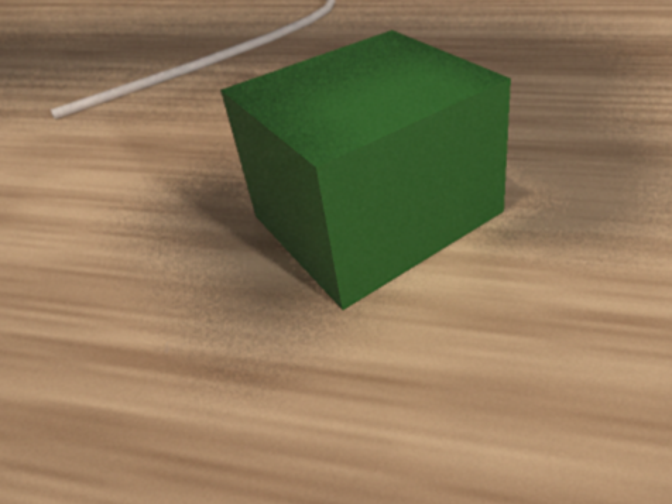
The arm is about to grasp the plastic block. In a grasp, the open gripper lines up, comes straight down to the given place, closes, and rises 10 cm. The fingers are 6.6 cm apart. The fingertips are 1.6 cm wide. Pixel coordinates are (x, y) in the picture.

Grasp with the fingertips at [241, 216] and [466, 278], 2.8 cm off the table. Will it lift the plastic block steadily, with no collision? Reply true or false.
false
